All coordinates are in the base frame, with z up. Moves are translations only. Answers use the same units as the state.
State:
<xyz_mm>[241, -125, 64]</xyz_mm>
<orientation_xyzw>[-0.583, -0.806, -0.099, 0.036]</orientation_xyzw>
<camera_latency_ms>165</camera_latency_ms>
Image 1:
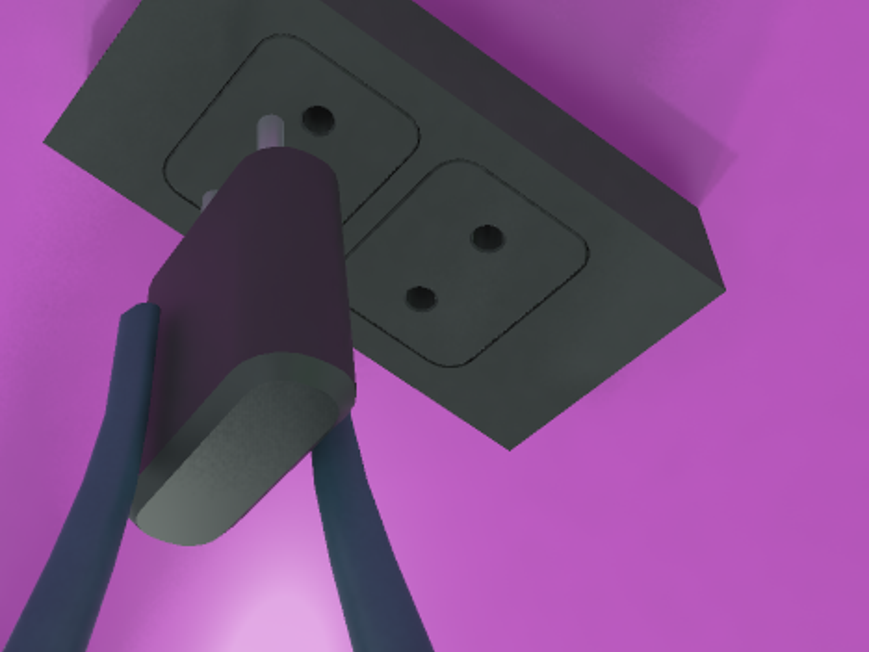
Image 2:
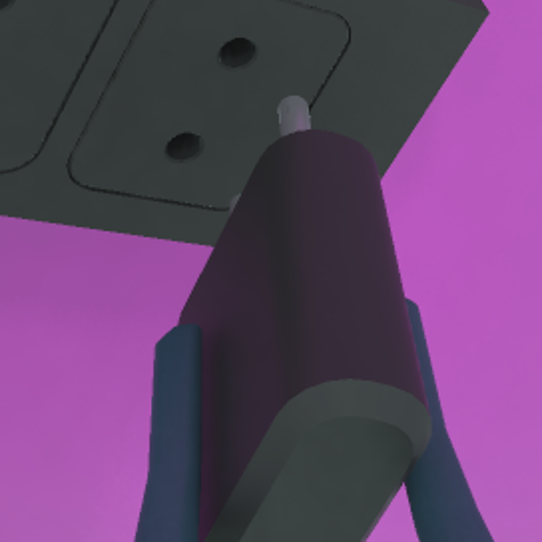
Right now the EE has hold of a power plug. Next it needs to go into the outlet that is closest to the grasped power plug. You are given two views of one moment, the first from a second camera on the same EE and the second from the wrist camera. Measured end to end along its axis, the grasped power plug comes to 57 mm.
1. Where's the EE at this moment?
[241, -125, 64]
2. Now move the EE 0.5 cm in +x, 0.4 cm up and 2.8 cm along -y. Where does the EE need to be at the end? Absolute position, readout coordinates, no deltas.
[246, -153, 68]
